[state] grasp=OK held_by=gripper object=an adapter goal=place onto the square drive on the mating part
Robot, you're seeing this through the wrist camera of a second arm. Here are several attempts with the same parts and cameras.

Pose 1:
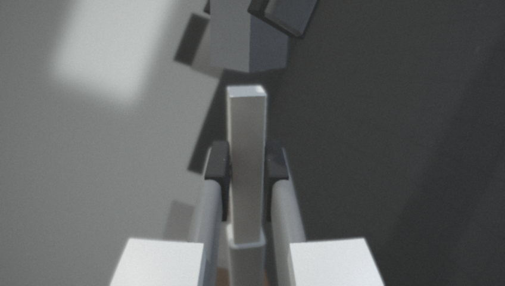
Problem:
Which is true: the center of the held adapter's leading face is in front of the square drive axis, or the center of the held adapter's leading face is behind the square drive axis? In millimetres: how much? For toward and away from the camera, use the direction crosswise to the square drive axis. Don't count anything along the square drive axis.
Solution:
behind, 5.5 mm
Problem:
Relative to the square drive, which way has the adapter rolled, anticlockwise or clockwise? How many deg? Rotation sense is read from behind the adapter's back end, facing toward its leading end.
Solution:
clockwise, 8 degrees
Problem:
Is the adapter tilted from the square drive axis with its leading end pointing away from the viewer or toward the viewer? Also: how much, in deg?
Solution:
away, 5 degrees
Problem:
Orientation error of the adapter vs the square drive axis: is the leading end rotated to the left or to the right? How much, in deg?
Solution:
left, 1 degree
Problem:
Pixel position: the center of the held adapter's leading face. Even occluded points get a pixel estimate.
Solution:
[248, 61]

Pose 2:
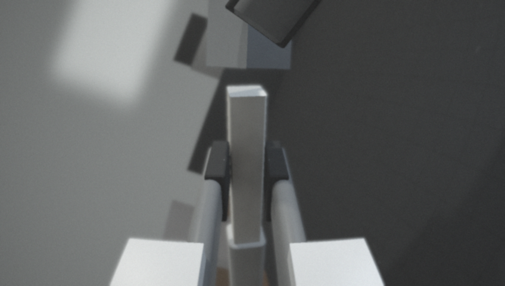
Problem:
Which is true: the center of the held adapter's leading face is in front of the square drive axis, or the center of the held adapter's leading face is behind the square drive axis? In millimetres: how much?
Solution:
in front, 5.3 mm
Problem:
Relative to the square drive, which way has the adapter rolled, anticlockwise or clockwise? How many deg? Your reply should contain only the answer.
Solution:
clockwise, 12 degrees
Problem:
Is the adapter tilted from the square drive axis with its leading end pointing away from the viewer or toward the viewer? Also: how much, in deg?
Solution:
toward, 10 degrees
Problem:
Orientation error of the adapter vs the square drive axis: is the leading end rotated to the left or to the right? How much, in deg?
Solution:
left, 2 degrees
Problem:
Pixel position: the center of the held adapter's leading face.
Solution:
[248, 67]

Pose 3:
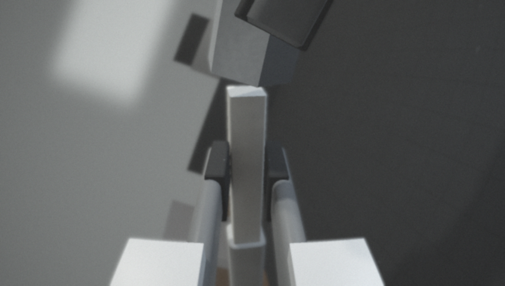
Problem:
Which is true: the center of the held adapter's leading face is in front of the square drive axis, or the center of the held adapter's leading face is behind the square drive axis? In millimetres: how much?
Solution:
in front, 5.6 mm
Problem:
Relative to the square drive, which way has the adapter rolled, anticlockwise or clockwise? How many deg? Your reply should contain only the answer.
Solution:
anticlockwise, 3 degrees
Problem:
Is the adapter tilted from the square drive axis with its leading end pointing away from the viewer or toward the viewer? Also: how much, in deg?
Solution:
away, 7 degrees
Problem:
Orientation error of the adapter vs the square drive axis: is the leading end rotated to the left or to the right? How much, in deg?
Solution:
left, 10 degrees
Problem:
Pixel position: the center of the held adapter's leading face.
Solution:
[247, 69]

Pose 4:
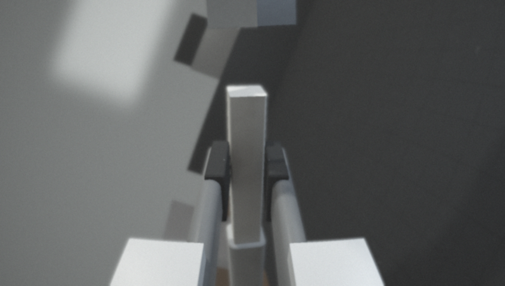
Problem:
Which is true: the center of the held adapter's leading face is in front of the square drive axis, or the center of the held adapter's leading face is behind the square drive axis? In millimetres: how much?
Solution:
in front, 7.2 mm
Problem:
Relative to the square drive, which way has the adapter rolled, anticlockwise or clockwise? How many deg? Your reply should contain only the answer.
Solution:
0 degrees
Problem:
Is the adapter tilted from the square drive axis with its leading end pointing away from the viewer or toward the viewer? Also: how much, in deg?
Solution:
toward, 1 degree
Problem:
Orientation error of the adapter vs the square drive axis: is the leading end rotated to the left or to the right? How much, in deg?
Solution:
right, 3 degrees
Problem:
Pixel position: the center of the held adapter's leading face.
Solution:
[249, 25]

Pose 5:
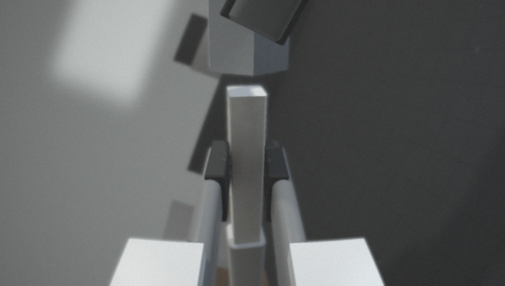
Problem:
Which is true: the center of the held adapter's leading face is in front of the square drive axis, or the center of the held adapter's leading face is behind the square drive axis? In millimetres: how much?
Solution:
0.0 mm
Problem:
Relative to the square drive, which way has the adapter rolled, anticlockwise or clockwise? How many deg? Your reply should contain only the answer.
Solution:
0 degrees
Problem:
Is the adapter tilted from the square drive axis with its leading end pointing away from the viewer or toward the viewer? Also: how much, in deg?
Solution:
0 degrees
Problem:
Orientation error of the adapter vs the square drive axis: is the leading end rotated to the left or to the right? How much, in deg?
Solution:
0 degrees
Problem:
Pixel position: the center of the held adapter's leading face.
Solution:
[246, 66]

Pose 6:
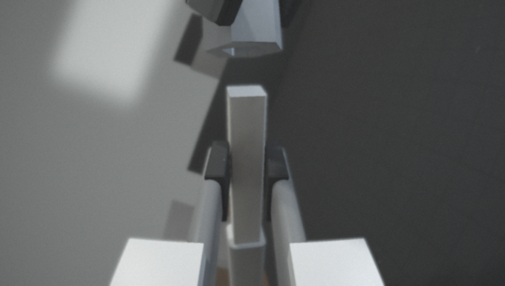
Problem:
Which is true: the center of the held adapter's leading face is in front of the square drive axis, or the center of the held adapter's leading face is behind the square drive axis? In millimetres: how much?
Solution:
behind, 5.9 mm
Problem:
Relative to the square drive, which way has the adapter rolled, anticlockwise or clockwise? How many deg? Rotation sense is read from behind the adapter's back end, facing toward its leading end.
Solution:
clockwise, 23 degrees
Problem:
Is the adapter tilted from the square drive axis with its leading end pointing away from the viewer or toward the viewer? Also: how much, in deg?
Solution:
toward, 21 degrees
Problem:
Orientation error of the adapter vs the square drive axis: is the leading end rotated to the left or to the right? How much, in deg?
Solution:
right, 3 degrees
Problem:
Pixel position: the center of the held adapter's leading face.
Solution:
[244, 50]
